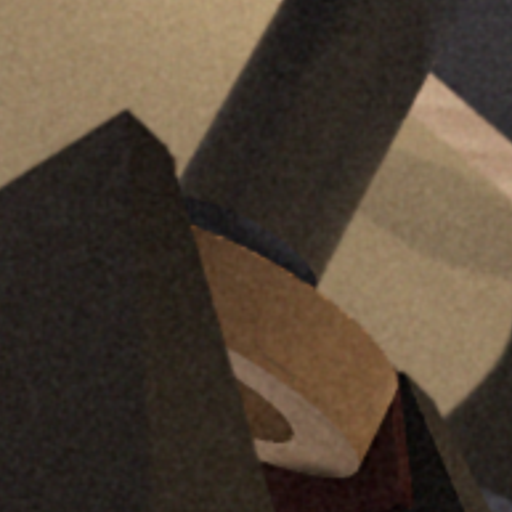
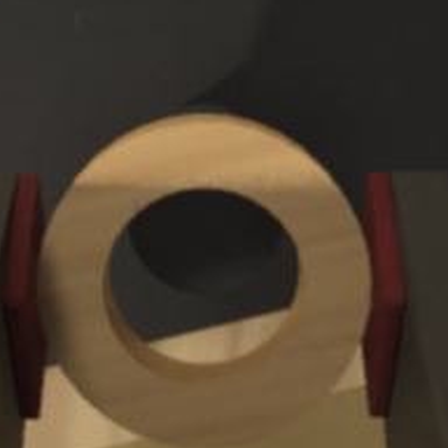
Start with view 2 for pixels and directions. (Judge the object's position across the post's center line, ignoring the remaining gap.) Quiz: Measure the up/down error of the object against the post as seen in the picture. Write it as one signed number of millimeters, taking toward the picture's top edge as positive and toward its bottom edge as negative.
-4 mm
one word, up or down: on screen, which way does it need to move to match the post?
up
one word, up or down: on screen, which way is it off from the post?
down
